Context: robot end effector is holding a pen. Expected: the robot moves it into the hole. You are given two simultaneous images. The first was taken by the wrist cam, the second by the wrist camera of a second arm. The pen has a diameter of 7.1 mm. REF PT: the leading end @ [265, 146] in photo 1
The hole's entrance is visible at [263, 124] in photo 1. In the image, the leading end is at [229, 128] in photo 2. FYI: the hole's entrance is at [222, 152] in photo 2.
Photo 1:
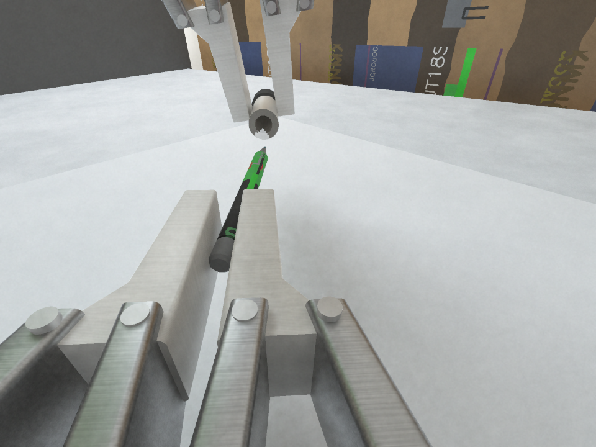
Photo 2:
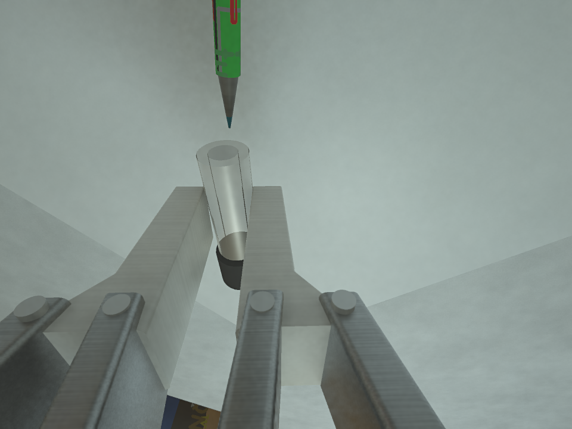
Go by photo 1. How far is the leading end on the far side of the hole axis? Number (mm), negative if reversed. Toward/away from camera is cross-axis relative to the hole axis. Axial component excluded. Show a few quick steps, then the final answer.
Photo 1: leading end at [265, 146], hole at [263, 124]
Photo 2: leading end at [229, 128], hole at [222, 152]
Let g be the gap along the axis, d the offset away from photo 1's camera, and s the offset to the right in photo 1
s ≈ 2.1 mm
In photo 1 it looks 11.2 mm out along the axis: 0.24 g + 0.97 d - 0.03 s = 11.2
In photo 2 it looks 7.5 mm out along the axis: 0.88 g + 0.42 d + 0.23 s = 7.5
Solving: g = 2.8 mm, d = 10.9 mm
Answer: 10.9
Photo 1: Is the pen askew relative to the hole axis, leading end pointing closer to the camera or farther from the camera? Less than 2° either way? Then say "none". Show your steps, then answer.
If it were straight, the pen would be seen about 18° from end-on
It's seen about 21° from end-on
Its tail end leans 21 - 18 = 3° farther from the camera, so its leading end points closer to the camera
Answer: closer
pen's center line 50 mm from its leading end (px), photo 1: [248, 189]
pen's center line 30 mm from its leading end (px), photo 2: [226, 17]
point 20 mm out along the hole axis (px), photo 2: [211, 83]
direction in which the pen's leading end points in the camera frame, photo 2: [-0.11, 0.75, 0.65]
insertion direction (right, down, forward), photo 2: [0.00, 0.74, 0.67]
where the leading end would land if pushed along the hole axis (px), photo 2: [230, 135]
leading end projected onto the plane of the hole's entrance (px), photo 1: [265, 145]
